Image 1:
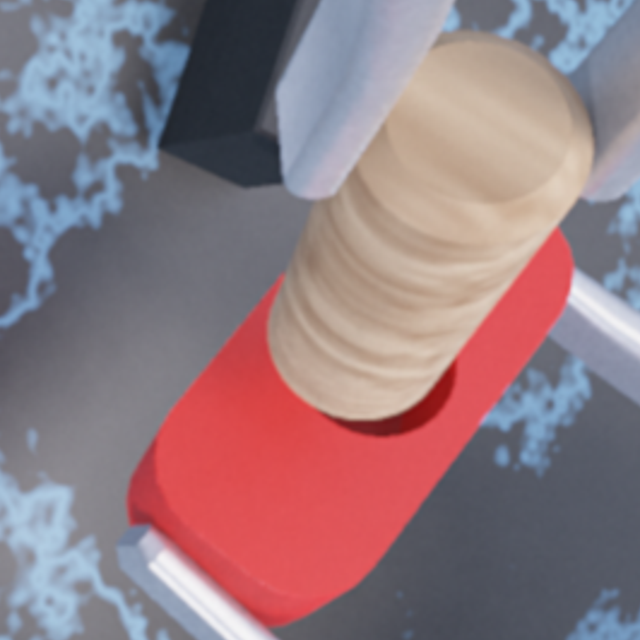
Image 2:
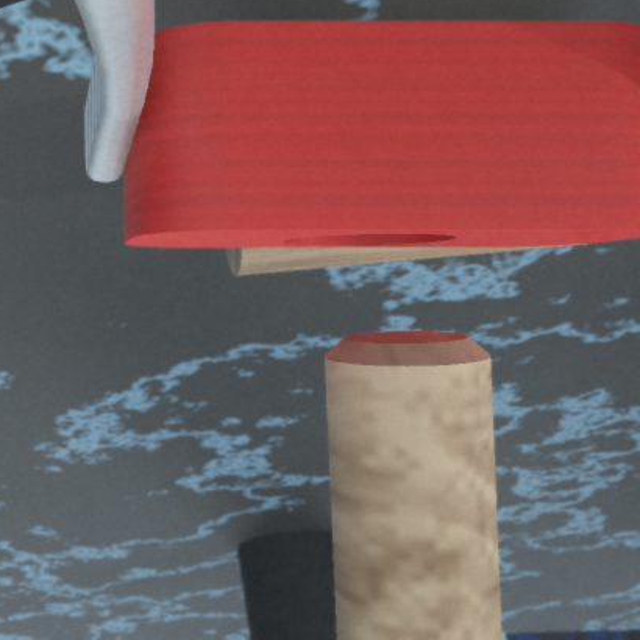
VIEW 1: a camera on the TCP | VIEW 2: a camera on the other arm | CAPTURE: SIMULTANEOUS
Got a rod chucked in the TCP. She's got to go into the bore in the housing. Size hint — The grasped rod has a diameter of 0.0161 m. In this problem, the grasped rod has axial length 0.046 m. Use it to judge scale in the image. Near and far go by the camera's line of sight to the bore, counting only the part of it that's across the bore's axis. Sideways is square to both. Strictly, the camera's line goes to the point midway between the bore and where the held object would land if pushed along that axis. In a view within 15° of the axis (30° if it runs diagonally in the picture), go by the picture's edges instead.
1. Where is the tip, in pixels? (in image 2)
(404, 336)
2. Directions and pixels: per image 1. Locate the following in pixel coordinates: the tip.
(352, 342)
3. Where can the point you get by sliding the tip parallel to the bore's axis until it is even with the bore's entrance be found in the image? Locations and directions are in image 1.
(324, 373)
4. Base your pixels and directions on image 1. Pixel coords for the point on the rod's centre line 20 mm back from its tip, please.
(397, 263)
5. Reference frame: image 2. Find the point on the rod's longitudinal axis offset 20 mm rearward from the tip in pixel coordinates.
(412, 526)
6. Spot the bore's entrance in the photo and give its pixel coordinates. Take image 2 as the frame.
(367, 240)
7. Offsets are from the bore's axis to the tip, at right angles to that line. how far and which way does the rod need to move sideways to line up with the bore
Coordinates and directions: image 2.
3 mm left
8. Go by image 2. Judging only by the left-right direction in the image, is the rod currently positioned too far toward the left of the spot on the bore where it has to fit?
No
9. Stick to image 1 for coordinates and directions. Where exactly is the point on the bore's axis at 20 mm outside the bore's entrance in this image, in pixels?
(439, 287)
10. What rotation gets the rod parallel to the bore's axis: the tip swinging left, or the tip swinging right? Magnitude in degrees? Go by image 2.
1° right
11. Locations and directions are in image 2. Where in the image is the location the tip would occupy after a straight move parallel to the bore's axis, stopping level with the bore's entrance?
(402, 241)
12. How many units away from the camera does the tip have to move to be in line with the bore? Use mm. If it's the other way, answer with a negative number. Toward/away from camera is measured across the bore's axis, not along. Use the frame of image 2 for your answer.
-4
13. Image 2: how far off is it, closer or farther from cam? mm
farther, 4 mm
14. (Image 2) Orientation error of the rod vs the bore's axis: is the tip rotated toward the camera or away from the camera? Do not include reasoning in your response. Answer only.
toward
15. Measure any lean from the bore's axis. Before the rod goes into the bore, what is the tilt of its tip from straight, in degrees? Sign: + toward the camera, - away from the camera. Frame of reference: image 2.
+5°
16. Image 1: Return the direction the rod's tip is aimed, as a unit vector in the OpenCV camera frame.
[0.07, 0.34, 0.94]
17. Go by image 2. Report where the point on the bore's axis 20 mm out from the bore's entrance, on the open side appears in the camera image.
(371, 436)
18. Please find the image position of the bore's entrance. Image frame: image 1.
(374, 356)
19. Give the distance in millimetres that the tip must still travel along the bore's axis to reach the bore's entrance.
10 mm
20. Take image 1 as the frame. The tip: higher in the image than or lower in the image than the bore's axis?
lower
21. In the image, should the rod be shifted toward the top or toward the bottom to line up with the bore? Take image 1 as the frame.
Toward the top
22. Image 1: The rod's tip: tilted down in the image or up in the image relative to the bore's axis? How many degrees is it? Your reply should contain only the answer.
1° down
